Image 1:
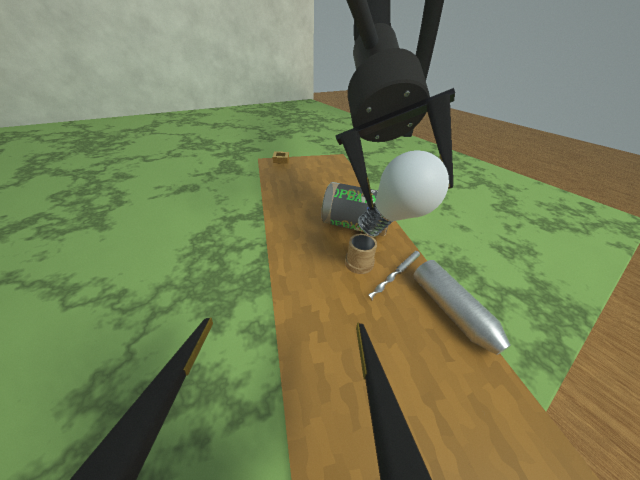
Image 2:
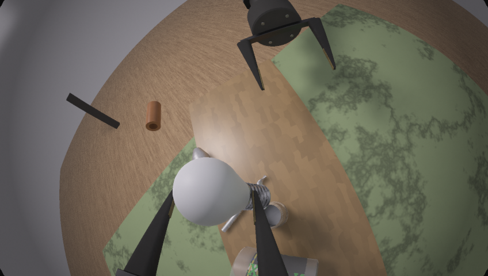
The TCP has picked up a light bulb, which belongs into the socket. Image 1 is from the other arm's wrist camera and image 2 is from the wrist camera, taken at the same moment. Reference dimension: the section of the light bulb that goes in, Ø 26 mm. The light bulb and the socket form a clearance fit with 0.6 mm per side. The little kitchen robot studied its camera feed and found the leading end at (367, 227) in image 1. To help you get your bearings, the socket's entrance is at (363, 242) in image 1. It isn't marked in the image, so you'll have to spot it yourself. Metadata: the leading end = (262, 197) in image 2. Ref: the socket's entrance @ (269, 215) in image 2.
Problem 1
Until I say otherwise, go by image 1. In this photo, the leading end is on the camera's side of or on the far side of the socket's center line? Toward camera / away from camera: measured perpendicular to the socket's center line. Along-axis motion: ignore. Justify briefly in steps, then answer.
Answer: Image 1: leading end at (367, 227), socket at (363, 242)
Image 2: leading end at (262, 197), socket at (269, 215)
Let g be the gap along the axis, d the offset away from image 1's camera, and s the offset to the right in image 1
s ≈ 1.2 mm
In image 1 it looks 15.6 mm out along the axis: 0.77 g + 0.64 d = 15.6
In image 2 it looks -19.2 mm across the axis (down is positive): 0.94 d - 0.33 s = -19.2
Solving: g = 36.9 mm, d = -20.0 mm
Answer: camera's side
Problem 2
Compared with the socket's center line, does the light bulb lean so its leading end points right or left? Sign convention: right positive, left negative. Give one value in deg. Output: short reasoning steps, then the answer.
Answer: Leading end at (367, 227)
50 mm back along its center line: (405, 192)
If it were straight, that would be at (376, 180)
The difference has a component of 30.7 px right
At about 1.18 px/mm, that's 30.7 / 1.18 = 26.0 mm
Its back end leans asin(26.0 / 50) = 31° that way, so its leading end points left
Answer: -31
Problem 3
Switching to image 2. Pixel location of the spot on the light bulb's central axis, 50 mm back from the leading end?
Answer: (216, 193)
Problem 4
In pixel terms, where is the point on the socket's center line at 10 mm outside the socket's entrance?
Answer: (267, 216)
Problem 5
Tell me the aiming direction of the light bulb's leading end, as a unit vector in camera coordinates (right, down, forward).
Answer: [0.79, 0.27, 0.54]
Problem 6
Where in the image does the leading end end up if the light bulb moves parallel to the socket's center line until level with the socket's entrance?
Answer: (270, 199)
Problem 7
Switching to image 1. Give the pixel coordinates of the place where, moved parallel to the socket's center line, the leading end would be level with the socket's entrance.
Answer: (362, 253)
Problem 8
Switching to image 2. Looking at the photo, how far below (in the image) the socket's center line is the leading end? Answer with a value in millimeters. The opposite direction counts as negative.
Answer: -19.9
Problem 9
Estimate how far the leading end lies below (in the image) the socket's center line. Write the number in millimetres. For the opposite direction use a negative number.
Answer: -19.9
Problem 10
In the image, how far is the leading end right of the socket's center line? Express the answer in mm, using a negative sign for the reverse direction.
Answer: 1.6
